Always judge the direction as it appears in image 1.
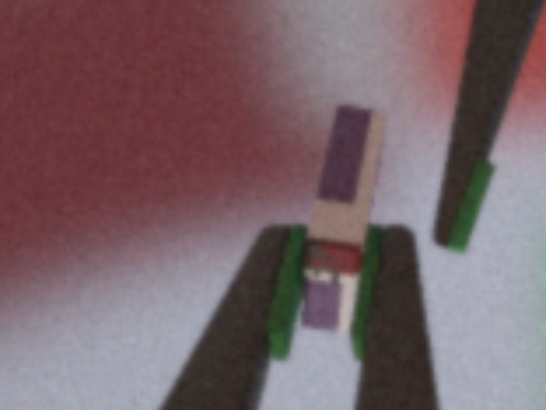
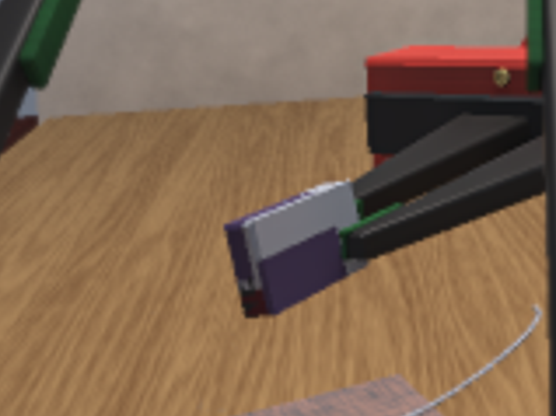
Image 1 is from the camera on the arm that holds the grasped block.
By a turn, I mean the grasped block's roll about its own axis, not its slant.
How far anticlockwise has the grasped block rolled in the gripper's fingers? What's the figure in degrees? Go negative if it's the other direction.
-10.8
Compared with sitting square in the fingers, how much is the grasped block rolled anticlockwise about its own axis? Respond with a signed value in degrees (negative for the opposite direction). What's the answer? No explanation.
-10.8
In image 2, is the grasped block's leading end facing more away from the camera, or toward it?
toward
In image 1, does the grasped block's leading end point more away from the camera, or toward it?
away
